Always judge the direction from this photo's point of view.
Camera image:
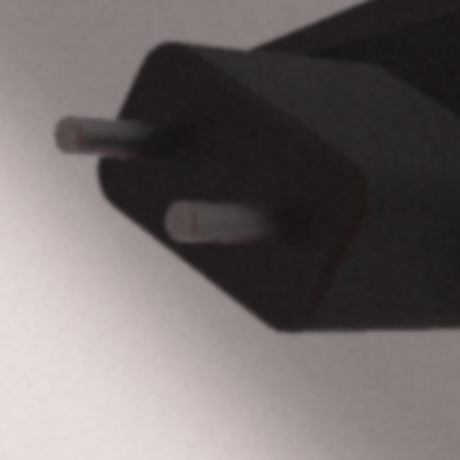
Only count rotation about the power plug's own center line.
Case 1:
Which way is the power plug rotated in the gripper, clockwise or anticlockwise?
clockwise
